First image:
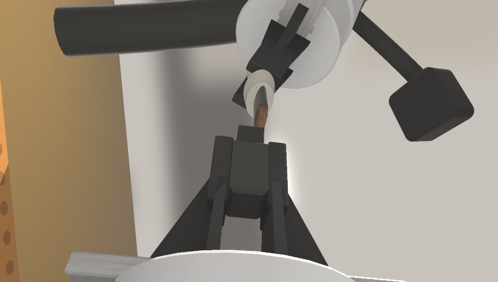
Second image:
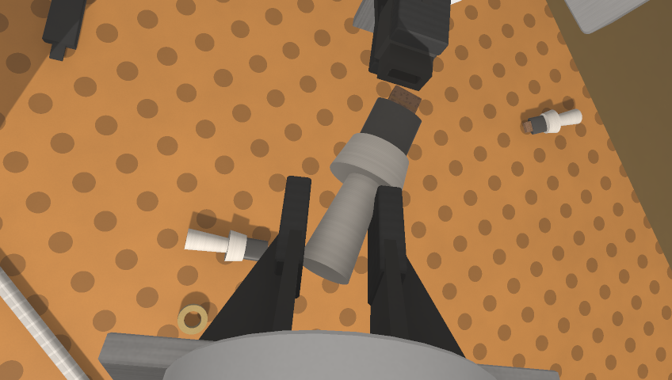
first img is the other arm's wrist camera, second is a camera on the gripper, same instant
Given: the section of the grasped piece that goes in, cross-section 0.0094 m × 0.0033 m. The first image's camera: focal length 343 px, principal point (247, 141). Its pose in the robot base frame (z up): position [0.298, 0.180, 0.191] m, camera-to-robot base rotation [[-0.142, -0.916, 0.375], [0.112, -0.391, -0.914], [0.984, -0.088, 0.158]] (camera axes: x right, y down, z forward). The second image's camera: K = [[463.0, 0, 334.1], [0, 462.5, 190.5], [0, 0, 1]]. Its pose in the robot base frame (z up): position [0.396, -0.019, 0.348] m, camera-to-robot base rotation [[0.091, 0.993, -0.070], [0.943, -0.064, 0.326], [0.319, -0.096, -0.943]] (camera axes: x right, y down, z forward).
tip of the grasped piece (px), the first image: (261, 124)
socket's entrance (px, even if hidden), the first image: (248, 140)
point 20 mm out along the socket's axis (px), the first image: (250, 105)
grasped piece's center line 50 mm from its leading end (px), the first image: (258, 79)
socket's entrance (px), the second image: (404, 77)
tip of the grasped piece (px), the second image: (407, 94)
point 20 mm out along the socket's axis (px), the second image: (398, 129)
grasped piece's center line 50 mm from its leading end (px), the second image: (344, 226)
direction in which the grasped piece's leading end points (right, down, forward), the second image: [0.41, -0.81, 0.41]
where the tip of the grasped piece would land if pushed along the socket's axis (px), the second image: (409, 69)
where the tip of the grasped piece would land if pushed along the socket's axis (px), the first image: (261, 142)
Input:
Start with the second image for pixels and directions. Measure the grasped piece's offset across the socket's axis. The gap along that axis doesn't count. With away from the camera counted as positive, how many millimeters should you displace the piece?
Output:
4.8 mm
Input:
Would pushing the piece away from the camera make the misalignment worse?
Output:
No
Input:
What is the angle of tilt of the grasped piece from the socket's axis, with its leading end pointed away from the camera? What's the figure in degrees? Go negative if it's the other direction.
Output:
6.4
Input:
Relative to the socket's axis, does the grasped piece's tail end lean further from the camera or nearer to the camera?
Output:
nearer
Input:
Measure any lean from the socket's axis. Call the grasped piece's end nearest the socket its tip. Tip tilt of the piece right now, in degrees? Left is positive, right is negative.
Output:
-15.9°
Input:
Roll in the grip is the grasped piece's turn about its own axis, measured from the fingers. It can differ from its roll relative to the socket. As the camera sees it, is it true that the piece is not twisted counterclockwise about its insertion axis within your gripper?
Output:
Yes
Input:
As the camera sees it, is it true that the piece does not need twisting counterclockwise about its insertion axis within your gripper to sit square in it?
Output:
No
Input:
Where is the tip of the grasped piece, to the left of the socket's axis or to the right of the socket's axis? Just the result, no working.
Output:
right
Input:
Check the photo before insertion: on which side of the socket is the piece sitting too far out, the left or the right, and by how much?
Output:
The right, 1.5 mm
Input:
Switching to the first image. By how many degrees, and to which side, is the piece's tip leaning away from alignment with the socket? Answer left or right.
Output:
2.2 degrees, right
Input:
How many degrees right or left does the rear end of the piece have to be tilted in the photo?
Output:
2.2° right.
